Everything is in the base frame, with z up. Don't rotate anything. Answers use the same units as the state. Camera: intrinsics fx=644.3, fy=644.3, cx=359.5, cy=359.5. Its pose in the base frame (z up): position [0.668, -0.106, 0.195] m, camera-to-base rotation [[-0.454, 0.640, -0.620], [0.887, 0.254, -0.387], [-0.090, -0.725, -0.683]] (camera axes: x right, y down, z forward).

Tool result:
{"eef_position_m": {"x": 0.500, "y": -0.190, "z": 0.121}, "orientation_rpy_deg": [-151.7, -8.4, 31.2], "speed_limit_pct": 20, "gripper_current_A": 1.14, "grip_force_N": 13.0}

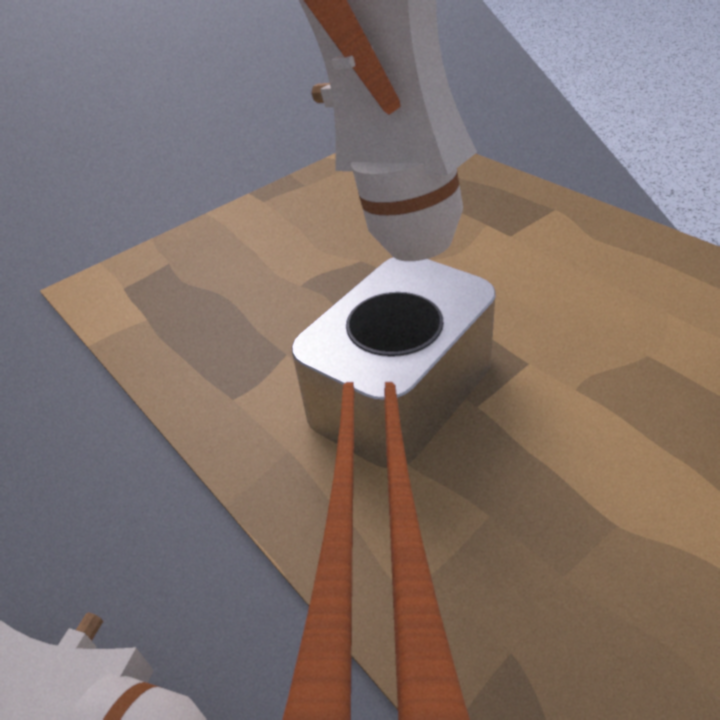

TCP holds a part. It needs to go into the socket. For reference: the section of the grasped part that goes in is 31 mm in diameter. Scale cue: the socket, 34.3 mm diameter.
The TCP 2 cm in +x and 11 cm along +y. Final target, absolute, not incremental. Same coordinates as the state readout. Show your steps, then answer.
Now at {"x": 0.500, "y": -0.190, "z": 0.121}
Move by {"x": 0.020, "y": 0.110, "z": 0.000}
x: 0.500 + 0.020 = 0.520
y: -0.190 + 0.110 = -0.080
z: 0.121 + 0.000 = 0.121
=> {"x": 0.520, "y": -0.080, "z": 0.121}
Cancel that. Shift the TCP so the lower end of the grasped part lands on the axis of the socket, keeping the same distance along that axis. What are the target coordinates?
{"x": 0.499, "y": -0.202, "z": 0.121}
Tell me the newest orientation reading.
[-151.7, -8.4, 31.2]
